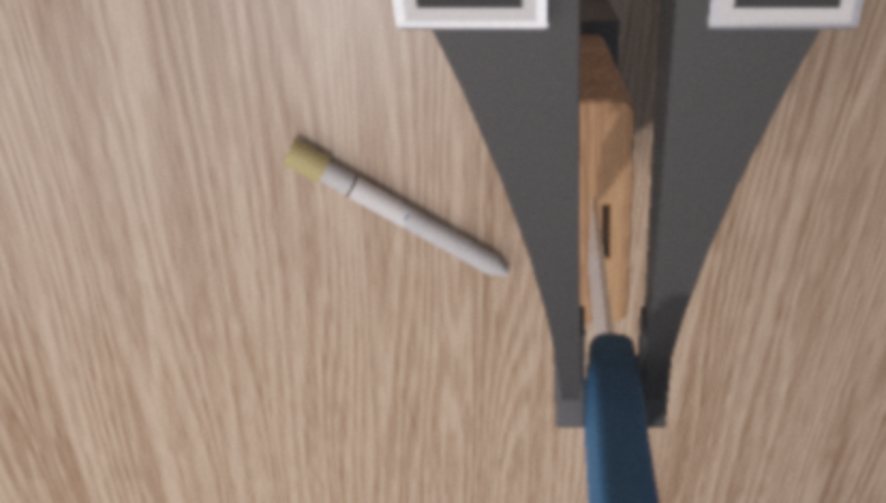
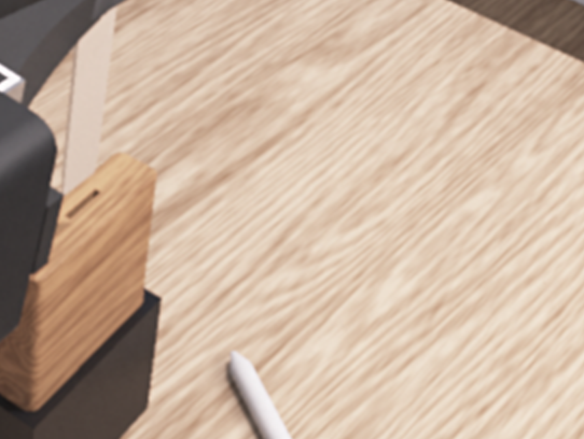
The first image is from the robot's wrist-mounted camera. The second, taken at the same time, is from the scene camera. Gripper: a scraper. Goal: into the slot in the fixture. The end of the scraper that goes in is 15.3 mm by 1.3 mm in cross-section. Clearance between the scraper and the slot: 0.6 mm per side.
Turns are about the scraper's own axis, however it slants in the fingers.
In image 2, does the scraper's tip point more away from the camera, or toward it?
away
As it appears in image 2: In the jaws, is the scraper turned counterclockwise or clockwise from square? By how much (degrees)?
clockwise, 4°
